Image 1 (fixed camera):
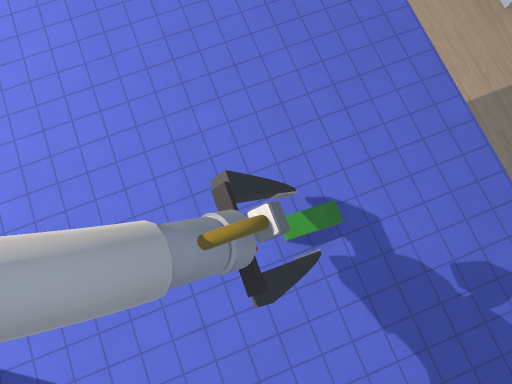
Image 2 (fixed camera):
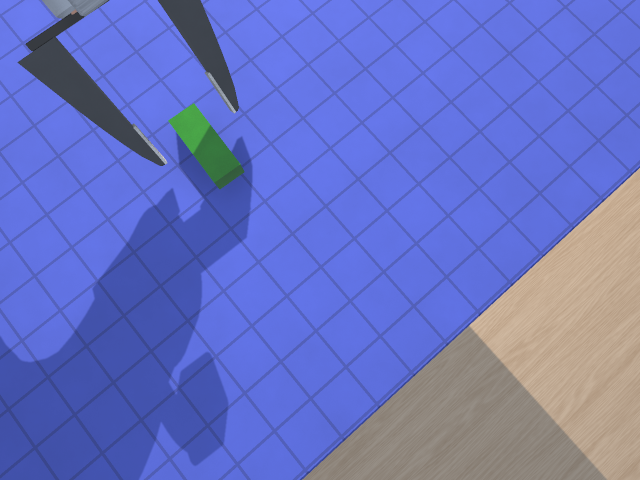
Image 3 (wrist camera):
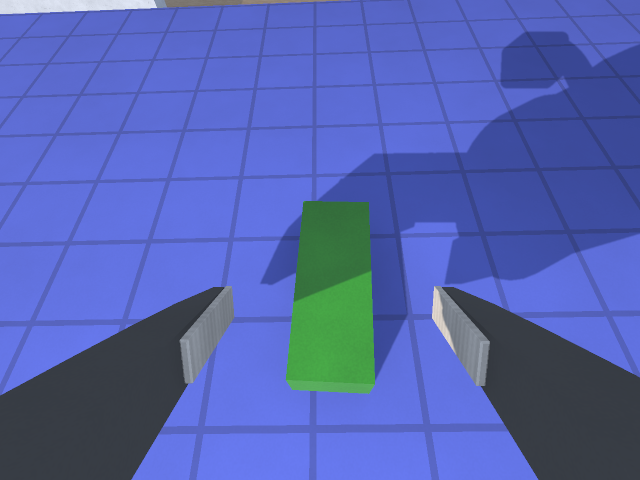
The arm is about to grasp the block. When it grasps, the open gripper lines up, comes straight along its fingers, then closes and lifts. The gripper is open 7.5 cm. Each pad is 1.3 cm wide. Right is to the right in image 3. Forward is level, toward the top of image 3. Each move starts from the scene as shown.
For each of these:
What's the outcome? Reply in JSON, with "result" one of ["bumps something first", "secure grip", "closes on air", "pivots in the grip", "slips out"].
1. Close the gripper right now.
{"result": "secure grip"}
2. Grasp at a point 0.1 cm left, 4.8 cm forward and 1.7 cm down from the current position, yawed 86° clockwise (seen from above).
{"result": "bumps something first"}
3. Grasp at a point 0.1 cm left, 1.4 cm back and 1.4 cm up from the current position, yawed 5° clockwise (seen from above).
{"result": "closes on air"}
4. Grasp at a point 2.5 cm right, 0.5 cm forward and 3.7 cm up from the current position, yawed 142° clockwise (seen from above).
{"result": "closes on air"}
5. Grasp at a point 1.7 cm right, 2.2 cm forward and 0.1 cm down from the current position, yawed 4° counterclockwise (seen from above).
{"result": "secure grip"}
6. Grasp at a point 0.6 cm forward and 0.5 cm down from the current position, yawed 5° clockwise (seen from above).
{"result": "secure grip"}
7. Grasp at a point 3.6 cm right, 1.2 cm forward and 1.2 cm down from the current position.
{"result": "bumps something first"}
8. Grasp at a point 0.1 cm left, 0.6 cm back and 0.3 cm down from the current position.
{"result": "secure grip"}
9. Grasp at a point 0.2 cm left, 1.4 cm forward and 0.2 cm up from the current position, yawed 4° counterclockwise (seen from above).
{"result": "secure grip"}
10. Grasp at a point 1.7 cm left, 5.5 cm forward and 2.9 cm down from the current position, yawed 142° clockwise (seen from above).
{"result": "bumps something first"}
